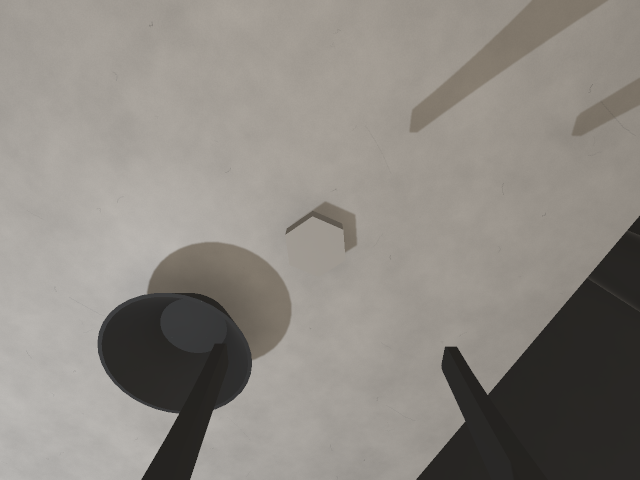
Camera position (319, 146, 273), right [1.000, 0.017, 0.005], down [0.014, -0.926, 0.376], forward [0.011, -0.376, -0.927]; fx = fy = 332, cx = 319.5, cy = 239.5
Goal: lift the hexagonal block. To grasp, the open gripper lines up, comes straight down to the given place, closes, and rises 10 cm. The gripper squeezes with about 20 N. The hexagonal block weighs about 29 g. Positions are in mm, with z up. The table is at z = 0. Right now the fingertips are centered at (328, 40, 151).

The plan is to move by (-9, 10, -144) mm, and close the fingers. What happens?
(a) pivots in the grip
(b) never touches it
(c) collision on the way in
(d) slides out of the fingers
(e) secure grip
e

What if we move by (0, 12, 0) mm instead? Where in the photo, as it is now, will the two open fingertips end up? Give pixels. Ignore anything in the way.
(225, 331) and (447, 335)

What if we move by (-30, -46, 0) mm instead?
(176, 424) and (371, 426)

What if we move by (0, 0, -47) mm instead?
(247, 297) and (415, 300)

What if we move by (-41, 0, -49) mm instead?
(178, 295) and (345, 297)
